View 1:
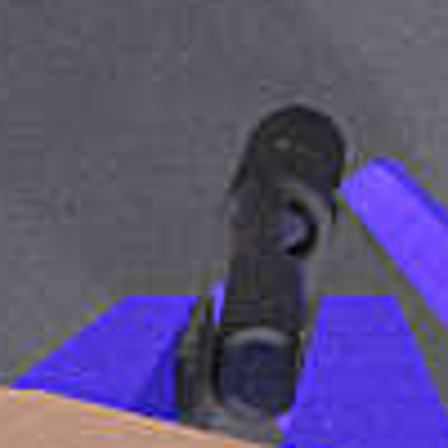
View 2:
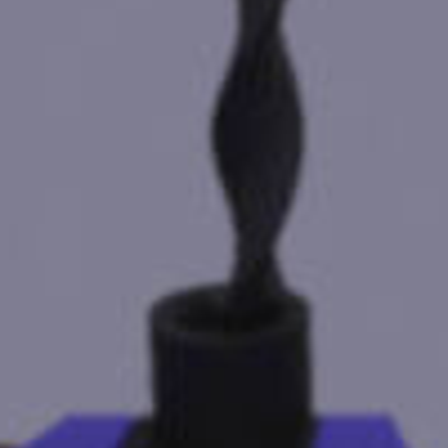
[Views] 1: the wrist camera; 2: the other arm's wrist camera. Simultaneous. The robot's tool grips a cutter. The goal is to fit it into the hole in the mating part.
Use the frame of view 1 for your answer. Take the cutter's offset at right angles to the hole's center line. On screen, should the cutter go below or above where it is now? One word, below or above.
below

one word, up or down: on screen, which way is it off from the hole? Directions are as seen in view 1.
up

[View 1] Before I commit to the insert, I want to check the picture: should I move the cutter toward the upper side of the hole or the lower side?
Move it toward the lower side in the picture.

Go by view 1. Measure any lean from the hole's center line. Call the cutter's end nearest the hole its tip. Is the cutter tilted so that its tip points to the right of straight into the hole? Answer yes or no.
no

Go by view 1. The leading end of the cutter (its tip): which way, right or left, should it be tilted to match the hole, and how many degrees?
Right, 3°

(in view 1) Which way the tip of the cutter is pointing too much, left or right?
It points too much to the left.
